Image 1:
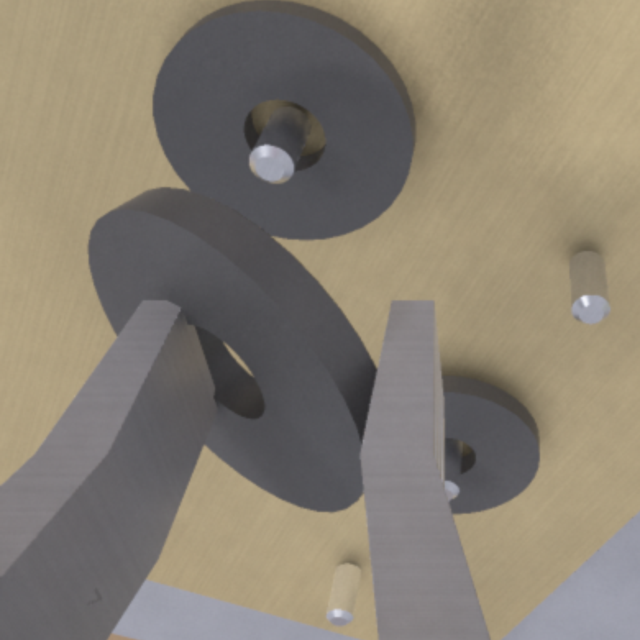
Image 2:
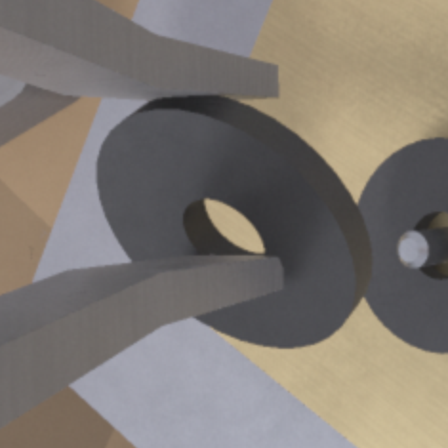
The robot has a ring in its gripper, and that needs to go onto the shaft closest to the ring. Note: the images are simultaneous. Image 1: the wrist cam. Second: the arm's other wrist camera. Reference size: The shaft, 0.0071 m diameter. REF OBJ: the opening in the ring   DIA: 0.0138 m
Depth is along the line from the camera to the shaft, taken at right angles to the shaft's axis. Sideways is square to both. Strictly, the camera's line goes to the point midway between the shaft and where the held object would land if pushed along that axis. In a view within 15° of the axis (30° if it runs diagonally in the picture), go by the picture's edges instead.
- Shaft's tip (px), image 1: [269, 168]
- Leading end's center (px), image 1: [255, 346]
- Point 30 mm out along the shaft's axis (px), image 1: [214, 285]
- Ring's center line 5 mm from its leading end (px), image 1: [223, 371]
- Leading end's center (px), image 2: [244, 216]
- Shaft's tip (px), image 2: [408, 250]
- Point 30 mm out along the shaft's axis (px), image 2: [303, 266]
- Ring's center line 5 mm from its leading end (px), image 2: [224, 236]
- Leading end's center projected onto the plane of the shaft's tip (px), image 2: [405, 204]
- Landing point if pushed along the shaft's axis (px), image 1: [323, 166]

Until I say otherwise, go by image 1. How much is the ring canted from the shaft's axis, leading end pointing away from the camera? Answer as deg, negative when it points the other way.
-17.8

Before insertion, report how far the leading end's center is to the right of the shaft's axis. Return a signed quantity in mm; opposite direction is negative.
7.4

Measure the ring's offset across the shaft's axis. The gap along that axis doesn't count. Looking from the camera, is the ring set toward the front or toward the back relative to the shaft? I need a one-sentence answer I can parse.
It is set toward the front.

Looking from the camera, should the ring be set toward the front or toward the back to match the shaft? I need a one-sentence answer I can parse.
It should be set toward the back.

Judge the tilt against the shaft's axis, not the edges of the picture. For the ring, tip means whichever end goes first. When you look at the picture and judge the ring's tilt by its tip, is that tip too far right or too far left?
The tip is too far right.

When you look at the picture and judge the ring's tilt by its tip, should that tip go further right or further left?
The tip should go further left.
